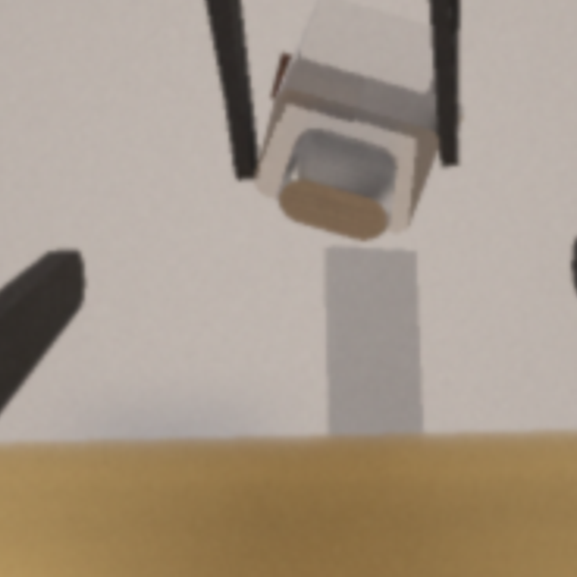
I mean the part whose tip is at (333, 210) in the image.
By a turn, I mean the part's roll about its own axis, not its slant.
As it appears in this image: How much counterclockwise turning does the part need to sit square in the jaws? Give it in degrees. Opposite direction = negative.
+23
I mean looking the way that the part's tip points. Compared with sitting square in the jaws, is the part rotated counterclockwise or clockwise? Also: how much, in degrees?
23° counterclockwise
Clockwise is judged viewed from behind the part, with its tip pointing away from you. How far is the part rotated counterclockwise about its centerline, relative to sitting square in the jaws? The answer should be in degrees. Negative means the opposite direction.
+23
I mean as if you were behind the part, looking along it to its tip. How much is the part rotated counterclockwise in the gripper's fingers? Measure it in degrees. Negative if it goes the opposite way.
+23
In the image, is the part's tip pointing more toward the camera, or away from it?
Toward
